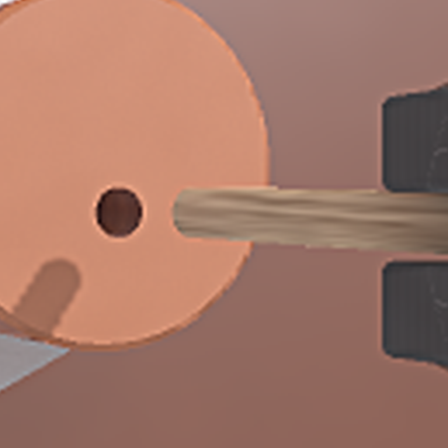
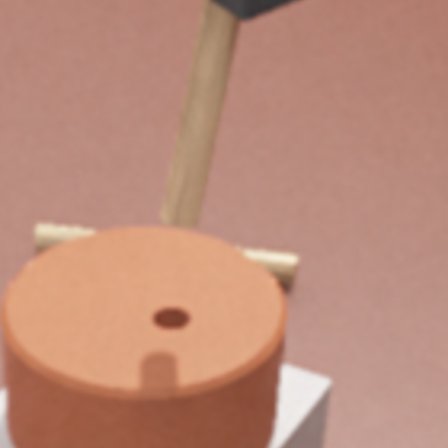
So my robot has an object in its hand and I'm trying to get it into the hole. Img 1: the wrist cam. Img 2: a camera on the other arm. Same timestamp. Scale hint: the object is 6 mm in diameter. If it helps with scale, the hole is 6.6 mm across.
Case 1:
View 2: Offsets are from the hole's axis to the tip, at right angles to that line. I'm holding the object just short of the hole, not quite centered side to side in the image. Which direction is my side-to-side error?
Rightward.

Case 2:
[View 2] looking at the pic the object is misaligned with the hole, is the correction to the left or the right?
to the left

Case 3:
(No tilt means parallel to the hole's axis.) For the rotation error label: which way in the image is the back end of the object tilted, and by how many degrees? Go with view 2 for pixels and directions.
Right, 9°

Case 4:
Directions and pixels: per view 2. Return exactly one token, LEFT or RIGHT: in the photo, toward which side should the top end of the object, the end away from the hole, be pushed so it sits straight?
LEFT

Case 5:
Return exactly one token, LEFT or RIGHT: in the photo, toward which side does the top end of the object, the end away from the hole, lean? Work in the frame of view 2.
RIGHT

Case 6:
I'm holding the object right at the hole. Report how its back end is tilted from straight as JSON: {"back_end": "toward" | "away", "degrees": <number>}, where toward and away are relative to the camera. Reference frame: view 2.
{"back_end": "away", "degrees": 4}

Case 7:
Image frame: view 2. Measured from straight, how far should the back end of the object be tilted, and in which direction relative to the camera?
4°, toward the camera
